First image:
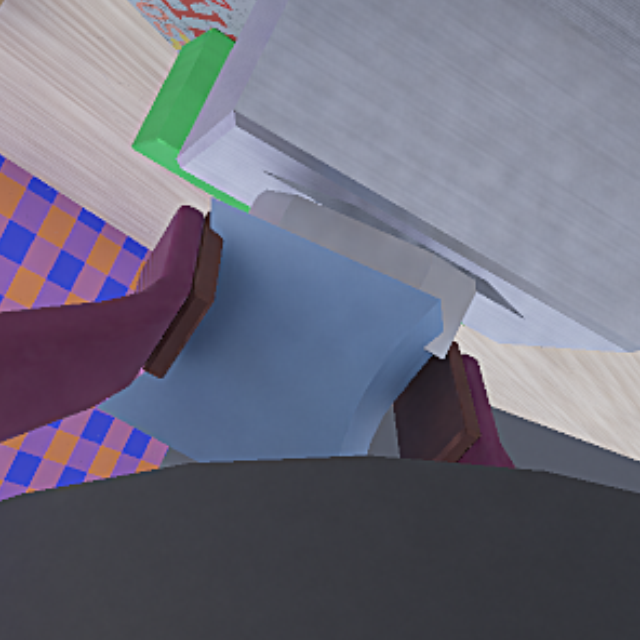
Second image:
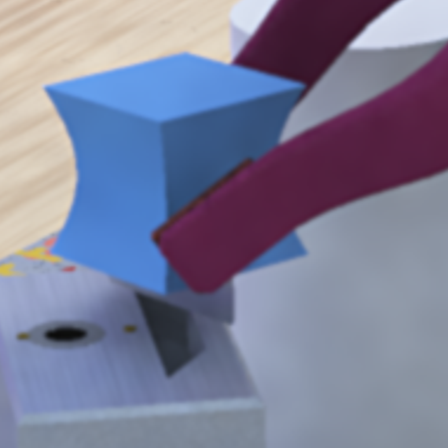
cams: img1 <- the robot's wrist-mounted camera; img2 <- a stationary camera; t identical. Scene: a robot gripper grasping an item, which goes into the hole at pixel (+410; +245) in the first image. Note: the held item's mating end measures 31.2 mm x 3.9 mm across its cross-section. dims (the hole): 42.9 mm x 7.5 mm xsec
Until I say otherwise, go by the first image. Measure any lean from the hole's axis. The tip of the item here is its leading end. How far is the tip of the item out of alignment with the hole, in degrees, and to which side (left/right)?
2 degrees, right
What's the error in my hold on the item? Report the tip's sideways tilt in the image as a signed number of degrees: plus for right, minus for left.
2°
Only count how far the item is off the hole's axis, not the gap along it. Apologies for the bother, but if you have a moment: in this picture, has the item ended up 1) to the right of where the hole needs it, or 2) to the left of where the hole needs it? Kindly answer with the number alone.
2
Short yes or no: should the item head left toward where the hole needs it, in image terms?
No
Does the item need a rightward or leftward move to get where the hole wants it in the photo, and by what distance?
Rightward, 6.0 mm
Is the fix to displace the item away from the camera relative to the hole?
Yes
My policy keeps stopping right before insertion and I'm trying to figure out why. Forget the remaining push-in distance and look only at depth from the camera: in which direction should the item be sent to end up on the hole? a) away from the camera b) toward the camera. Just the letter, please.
a
